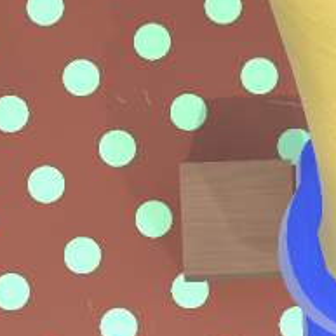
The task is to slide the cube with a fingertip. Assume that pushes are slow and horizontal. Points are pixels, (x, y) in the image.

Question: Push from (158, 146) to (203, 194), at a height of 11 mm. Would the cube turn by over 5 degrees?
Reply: No
